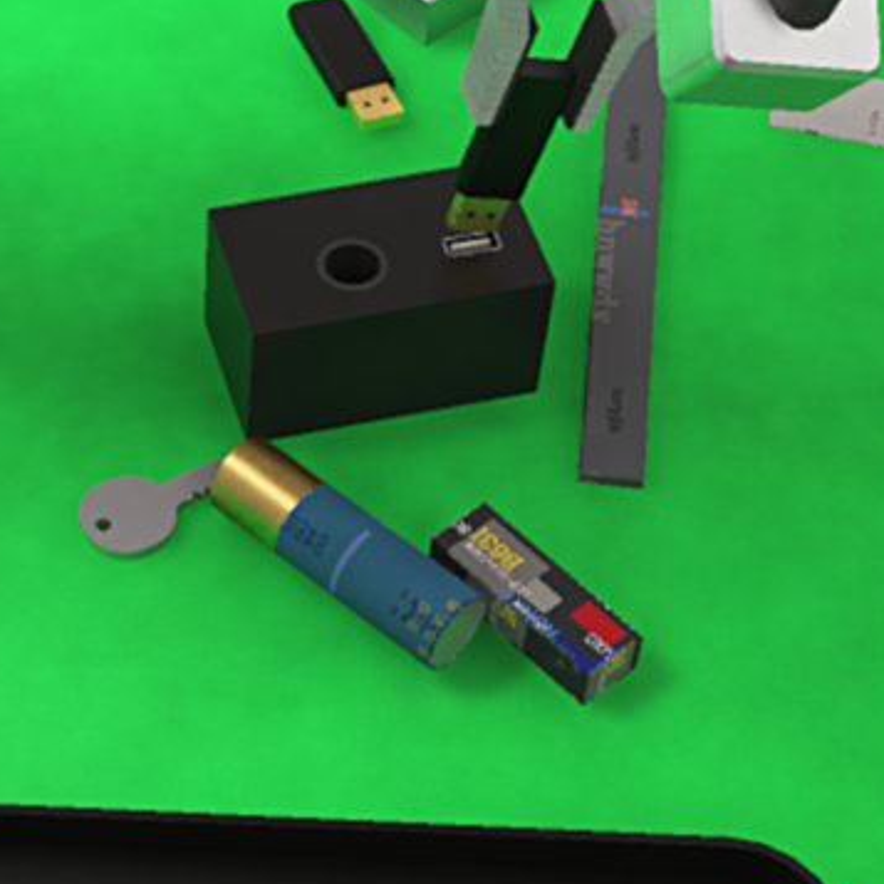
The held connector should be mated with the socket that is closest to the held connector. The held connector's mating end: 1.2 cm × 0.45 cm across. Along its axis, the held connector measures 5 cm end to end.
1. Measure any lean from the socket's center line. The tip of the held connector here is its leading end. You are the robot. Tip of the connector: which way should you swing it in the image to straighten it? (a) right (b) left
a
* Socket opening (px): (471, 243)
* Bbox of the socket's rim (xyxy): [443, 232, 500, 255]
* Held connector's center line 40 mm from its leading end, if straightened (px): (487, 103)
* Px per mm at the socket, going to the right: 4.1
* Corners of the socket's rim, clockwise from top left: (443, 240), (493, 232), (500, 246), (450, 255)
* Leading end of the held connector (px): (470, 225)
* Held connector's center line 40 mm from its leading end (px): (527, 100)
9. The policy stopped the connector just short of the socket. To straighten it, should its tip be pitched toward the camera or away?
Its tip should be pitched away from the camera.
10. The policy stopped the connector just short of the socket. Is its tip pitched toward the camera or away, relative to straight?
Its tip is pitched toward the camera.
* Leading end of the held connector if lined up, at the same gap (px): (474, 225)
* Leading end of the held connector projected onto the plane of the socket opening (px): (467, 243)
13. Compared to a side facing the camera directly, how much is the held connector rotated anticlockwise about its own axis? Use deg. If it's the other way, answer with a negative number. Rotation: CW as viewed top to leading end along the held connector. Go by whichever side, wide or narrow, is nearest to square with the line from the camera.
30.9
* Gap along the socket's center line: 6 mm
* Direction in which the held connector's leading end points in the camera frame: [-0.23, 0.63, 0.74]
